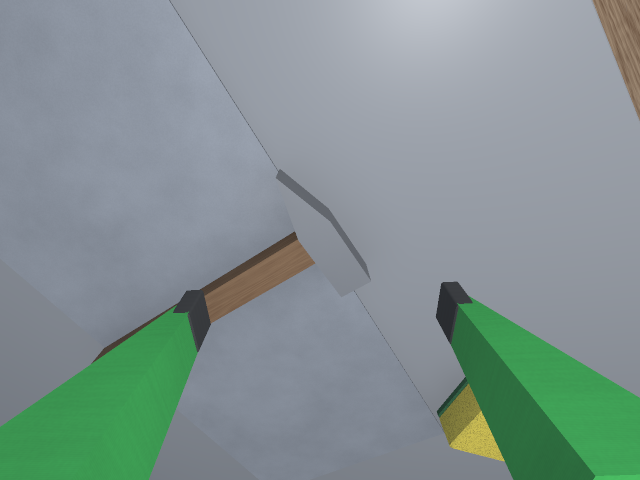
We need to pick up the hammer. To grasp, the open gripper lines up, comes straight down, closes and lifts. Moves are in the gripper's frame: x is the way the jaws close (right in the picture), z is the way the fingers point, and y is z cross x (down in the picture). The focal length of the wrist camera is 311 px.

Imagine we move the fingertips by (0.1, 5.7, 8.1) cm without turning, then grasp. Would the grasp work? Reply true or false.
false
